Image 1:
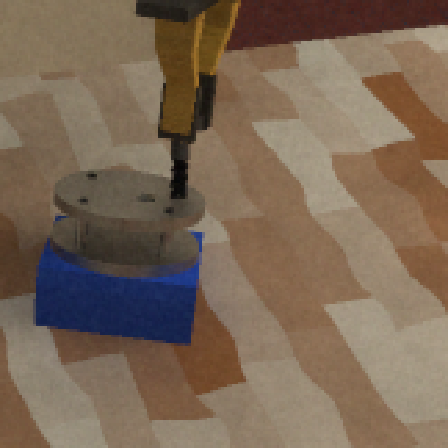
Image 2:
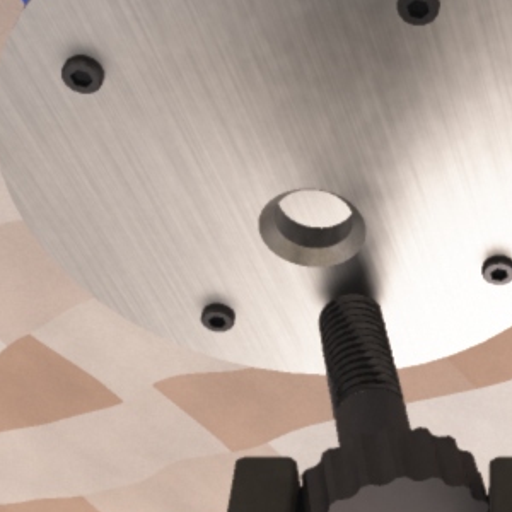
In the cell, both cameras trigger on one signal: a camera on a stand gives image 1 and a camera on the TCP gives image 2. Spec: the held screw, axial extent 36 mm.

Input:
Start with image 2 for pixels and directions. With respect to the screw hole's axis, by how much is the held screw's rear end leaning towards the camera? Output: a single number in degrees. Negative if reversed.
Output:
+10
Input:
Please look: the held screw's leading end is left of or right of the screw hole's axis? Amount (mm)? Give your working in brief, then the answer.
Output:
Tip at [350, 318], screw hole at [312, 229]
Gap along the axis ≈ 1.1 mm
Pushed straight in, it lands at [350, 311]
Its miss has a component of 47.4 px right
Scale that way ≈ 8.6 px/mm
Offset = 47.4 / 8.6 = 5.5 mm
Final answer: 5.5 mm right
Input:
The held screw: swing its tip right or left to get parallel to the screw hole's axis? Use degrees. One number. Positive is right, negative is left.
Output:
+10
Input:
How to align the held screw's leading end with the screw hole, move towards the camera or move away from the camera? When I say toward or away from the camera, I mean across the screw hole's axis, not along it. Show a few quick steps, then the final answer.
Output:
Image 2: tip at [350, 318], screw hole at [312, 229]
Image 1: tip at [179, 198], screw hole at [146, 197]
Let g be the gap along the axis, d the offset away from image 2's camera, and s the offset to the right in image 2
s ≈ 5.5 mm
In image 2 it looks 10.0 mm out along the axis: 0.69 g + 0.73 d - 0.02 s = 10.0
In image 1 it looks 0.9 mm out along the axis: 0.95 g - 0.13 d + 0.29 s = 0.9
Solving: g = 1.0 mm, d = 12.9 mm
Final answer: towards
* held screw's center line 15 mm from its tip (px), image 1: [180, 164]
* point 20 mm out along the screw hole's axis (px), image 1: [151, 153]
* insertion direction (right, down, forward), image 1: [-0.08, 0.92, 0.38]
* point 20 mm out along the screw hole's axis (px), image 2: [293, 364]
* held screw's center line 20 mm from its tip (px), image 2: [374, 433]
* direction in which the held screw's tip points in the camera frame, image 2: [-0.20, -0.54, 0.81]
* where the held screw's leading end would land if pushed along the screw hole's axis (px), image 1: [178, 201]
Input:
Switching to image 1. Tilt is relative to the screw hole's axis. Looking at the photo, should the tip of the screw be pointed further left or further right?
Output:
It should be pointed further left.
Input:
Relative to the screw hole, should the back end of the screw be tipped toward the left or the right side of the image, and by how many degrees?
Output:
Toward the right side, 5 degrees
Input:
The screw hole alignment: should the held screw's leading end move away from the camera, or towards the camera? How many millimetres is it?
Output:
0.1 mm away
